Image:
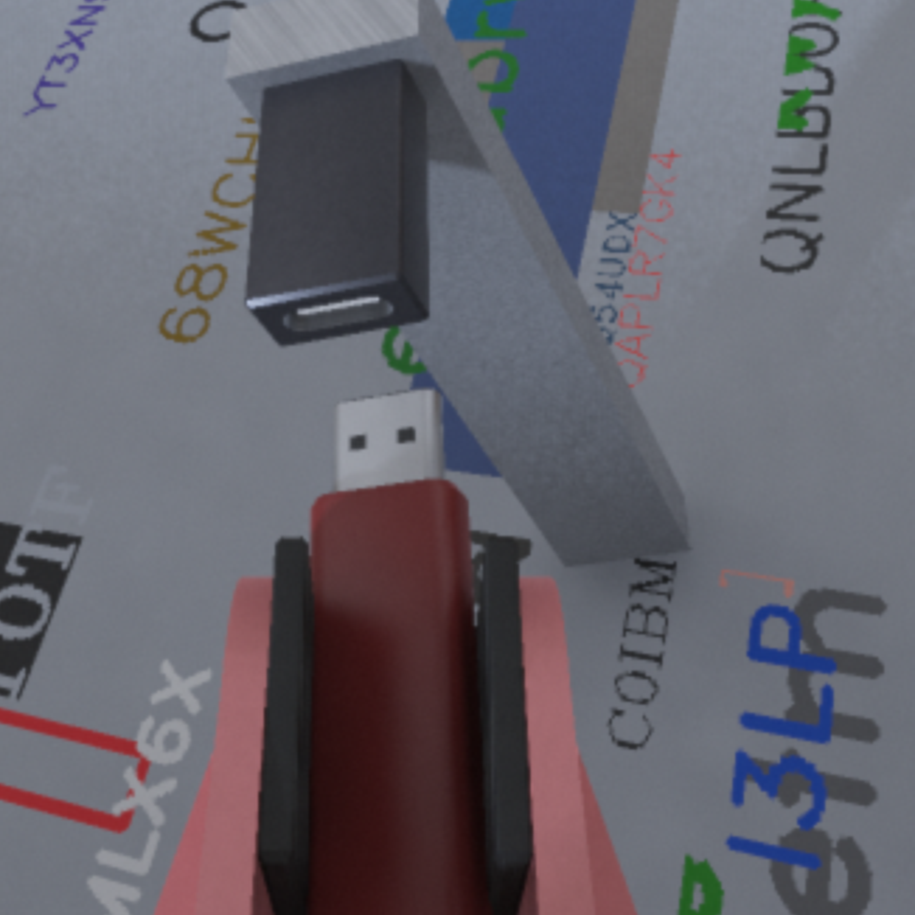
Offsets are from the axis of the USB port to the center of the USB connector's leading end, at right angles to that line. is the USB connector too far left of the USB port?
no

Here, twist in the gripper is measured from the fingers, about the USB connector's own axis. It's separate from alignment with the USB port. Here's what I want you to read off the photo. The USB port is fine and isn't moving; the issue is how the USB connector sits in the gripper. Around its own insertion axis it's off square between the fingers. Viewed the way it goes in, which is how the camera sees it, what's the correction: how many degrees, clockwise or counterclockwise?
19 degrees clockwise

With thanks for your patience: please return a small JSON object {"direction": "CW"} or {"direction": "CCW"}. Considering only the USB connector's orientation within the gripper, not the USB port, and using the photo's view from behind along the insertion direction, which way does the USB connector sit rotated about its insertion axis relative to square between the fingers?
{"direction": "CCW"}

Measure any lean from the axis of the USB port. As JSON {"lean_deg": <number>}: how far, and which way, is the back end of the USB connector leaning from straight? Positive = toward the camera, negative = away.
{"lean_deg": -6}

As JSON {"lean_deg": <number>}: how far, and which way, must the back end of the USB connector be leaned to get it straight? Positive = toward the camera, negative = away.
{"lean_deg": 6}

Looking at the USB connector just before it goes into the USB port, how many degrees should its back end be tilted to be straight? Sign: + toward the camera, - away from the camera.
+6°

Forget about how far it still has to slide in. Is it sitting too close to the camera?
Yes

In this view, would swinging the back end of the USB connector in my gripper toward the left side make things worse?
No

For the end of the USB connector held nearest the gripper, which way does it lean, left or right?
right

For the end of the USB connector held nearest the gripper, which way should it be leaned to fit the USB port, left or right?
left
